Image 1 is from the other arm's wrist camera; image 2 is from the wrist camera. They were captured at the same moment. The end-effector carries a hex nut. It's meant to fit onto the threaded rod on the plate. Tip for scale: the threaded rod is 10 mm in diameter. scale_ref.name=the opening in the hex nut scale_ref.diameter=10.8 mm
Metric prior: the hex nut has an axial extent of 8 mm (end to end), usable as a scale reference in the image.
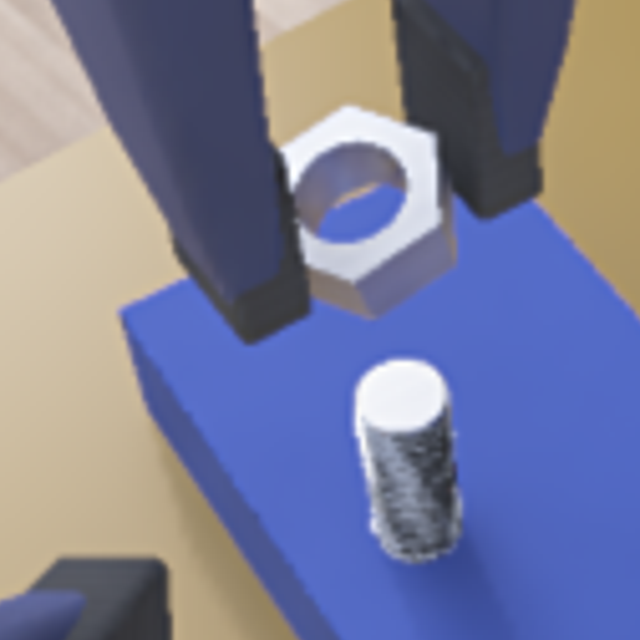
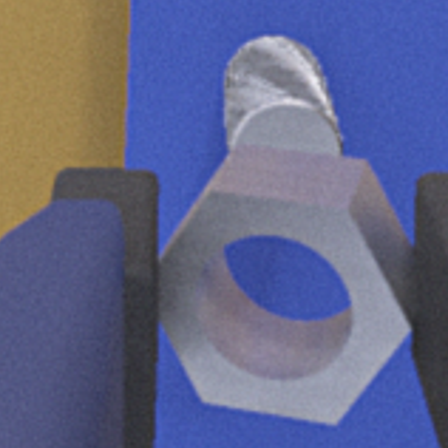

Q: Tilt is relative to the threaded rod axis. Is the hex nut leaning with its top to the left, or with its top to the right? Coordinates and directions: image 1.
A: Top to the left
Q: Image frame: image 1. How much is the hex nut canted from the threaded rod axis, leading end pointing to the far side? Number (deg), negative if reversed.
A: 12
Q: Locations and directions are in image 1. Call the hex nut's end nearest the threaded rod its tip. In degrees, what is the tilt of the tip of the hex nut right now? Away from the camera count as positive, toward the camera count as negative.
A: +12°
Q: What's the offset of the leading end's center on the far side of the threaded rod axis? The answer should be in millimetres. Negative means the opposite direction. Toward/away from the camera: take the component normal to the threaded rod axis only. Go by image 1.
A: 0.0
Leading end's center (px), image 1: (372, 235)
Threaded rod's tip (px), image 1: (401, 395)
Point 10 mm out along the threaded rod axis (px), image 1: (393, 333)
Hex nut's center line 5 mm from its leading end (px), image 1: (359, 210)
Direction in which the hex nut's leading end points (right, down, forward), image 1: [0.14, 0.46, 0.88]
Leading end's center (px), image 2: (297, 252)
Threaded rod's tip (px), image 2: (286, 155)
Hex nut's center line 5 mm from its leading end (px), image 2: (283, 284)
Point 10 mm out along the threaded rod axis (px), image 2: (293, 192)
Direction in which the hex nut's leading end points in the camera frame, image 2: [0.28, -0.27, 0.92]
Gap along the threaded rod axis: 24.8 mm
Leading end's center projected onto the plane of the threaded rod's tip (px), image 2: (279, 151)
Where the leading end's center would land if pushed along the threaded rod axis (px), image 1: (394, 396)
